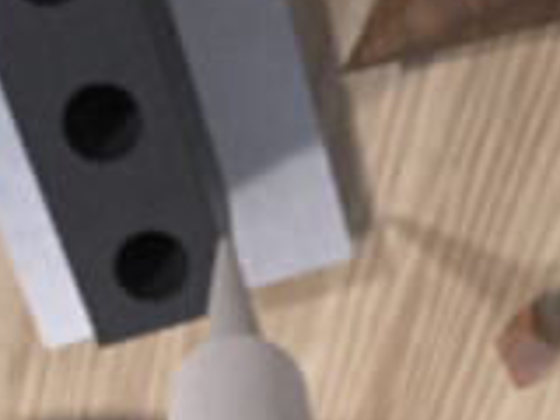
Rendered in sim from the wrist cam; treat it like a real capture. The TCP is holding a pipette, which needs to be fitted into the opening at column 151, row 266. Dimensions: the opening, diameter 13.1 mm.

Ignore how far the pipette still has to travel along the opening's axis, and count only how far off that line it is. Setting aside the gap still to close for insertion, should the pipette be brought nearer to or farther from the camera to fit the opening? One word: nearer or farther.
farther

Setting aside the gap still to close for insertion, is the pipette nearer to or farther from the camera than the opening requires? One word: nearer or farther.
nearer

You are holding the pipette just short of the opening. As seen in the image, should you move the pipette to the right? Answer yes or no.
No

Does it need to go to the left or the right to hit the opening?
left

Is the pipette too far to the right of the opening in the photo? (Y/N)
Y
